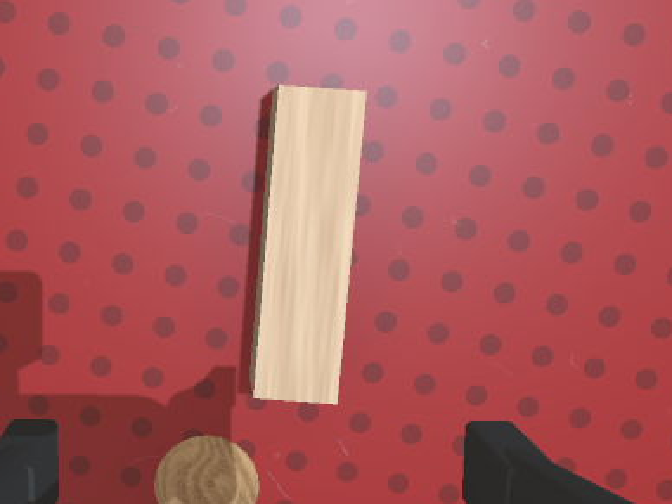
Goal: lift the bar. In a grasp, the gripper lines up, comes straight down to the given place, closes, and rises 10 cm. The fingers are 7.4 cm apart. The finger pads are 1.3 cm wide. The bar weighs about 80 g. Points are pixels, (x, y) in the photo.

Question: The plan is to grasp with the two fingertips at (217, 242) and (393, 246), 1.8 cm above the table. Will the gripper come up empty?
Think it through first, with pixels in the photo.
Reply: Way in: clear.
The fingers overlap it by 1.2 cm from their tips.
Width at the pads: 3.5 cm
Once gripped, the pads press on it head-on.
Weight: about 80 g
Center of mass: (304, 243), 0.1 cm horizontally from the middle of where it's gripped
The pads can hold that.
Answer: No.
